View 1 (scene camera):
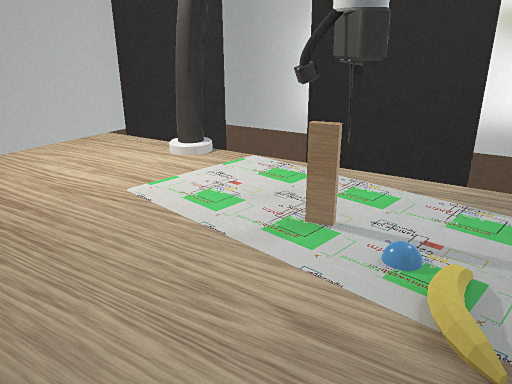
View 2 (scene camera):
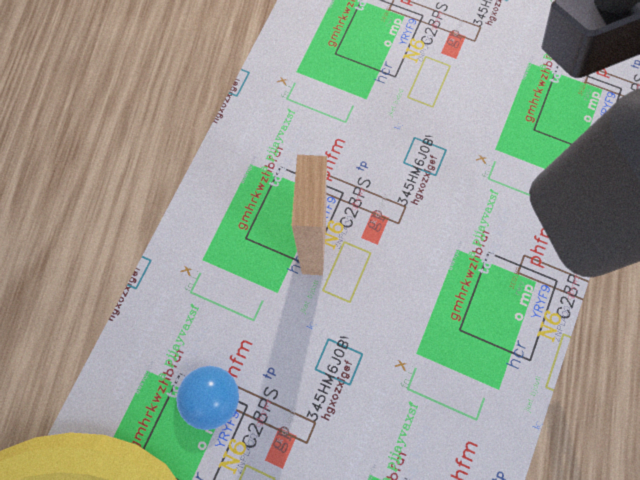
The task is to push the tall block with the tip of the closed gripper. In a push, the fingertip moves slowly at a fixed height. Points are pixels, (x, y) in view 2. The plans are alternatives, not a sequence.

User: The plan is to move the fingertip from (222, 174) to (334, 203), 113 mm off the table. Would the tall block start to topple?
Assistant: Yes

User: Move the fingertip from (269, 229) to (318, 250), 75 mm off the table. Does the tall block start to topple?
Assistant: Yes.
